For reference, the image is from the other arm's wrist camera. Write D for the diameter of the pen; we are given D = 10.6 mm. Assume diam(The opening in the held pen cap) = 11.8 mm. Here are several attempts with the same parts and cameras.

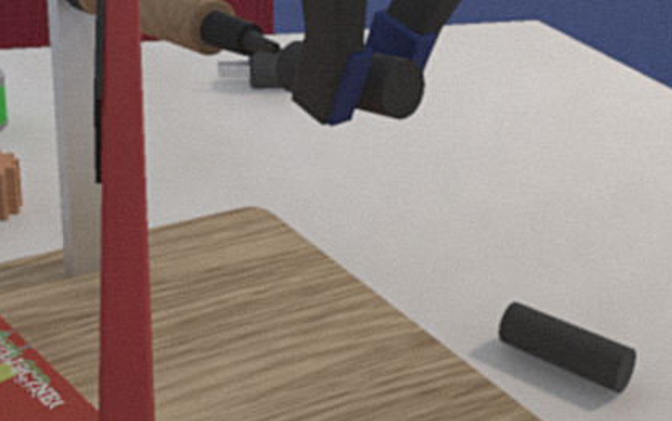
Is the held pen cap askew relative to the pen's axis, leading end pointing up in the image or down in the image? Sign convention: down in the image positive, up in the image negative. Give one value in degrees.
4.6

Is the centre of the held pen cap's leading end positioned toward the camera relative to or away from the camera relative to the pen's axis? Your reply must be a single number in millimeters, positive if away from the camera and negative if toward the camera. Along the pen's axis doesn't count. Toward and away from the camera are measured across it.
3.1

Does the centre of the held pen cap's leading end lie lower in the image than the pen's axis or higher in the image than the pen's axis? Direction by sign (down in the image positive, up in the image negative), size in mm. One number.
2.9

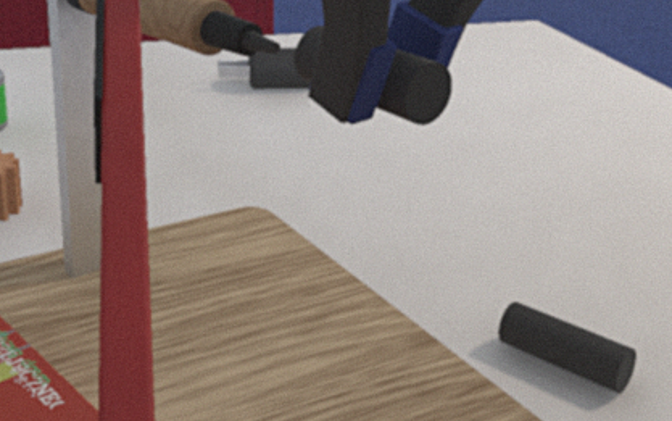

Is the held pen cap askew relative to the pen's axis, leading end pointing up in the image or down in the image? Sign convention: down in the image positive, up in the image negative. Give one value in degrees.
-1.8

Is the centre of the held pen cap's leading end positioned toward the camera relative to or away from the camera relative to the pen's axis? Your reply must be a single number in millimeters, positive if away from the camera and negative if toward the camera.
-3.4

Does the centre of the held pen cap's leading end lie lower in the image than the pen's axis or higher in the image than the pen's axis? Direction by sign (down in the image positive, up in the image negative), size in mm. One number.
-1.9

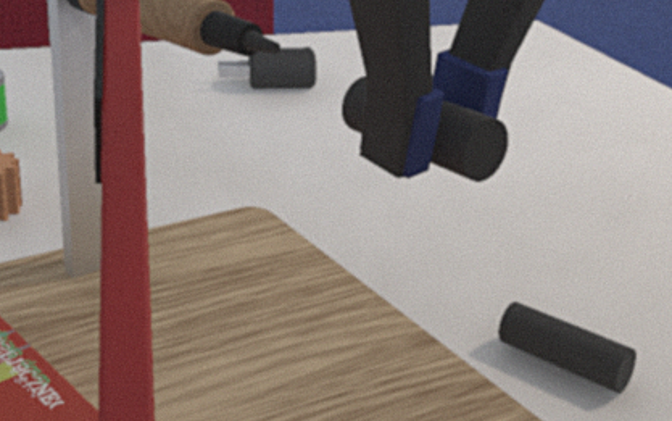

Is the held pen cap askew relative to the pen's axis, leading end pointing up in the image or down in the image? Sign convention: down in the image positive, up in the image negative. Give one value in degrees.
-1.2

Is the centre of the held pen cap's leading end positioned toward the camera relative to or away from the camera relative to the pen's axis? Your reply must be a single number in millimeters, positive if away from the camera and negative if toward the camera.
5.8

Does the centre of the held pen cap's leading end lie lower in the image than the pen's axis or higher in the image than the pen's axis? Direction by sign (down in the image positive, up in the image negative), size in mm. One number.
6.1

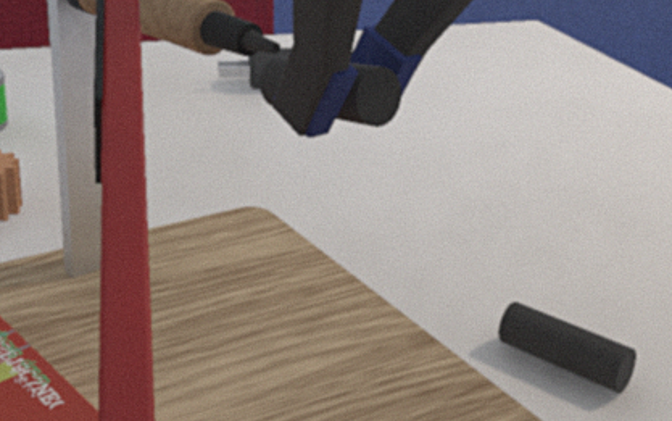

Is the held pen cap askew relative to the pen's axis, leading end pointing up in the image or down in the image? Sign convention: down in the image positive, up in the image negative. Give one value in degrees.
7.3

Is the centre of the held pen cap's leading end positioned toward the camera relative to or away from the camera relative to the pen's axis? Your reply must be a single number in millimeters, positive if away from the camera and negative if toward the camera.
4.2

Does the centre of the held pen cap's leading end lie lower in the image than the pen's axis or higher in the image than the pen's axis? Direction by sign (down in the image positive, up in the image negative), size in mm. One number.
8.0

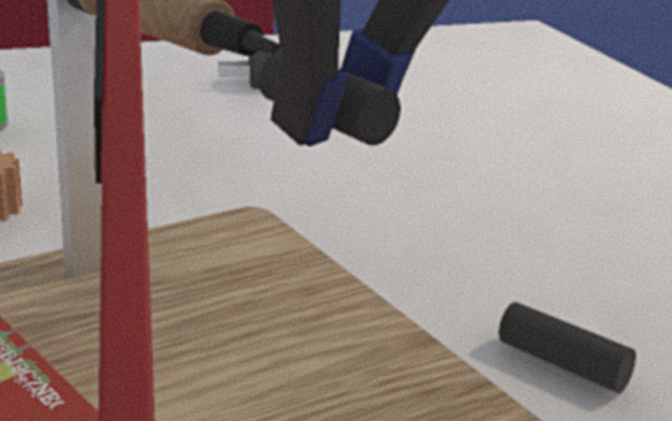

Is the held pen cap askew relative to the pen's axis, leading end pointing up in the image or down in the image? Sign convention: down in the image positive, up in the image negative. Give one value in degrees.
-2.1

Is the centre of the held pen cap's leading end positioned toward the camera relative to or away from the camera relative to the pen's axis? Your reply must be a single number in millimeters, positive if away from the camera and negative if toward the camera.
3.6

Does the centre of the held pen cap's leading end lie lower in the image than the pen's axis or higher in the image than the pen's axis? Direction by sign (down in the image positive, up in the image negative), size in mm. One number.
6.6

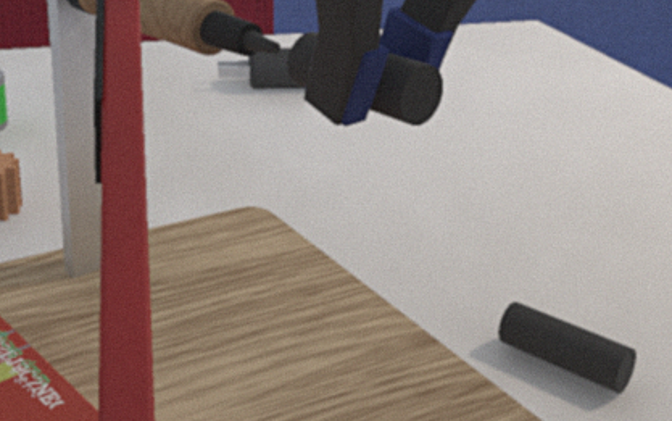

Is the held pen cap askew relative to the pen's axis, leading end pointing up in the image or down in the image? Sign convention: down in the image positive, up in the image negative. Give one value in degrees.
0.0

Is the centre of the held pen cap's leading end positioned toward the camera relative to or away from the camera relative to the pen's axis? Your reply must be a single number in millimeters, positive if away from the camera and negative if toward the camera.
0.0

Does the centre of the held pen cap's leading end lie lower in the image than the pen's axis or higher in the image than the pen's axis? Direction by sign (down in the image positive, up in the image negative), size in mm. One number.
0.0

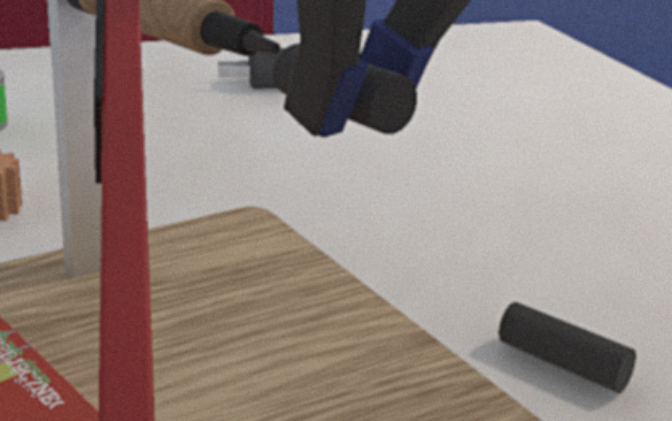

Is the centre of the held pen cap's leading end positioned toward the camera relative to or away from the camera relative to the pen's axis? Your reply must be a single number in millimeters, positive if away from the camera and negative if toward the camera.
2.3

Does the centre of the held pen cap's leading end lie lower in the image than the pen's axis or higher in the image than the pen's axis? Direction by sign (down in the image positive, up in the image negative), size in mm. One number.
3.7

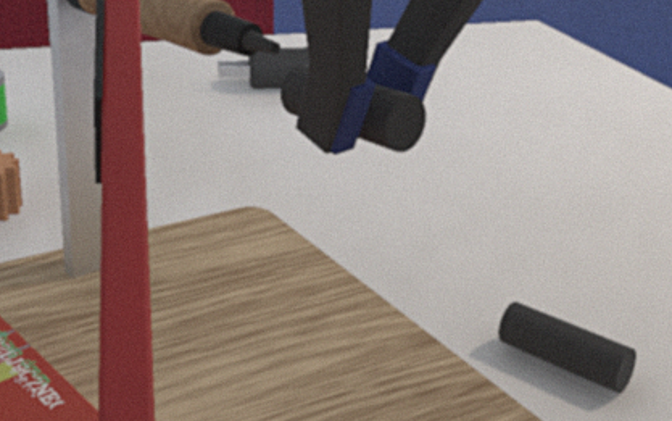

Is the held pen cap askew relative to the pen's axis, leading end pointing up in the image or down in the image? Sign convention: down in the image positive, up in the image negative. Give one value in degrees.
1.6

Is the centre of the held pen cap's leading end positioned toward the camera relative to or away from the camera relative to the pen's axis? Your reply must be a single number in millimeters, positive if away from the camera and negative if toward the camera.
10.8

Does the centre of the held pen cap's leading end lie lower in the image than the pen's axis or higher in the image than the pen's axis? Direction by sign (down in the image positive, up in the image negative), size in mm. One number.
8.4
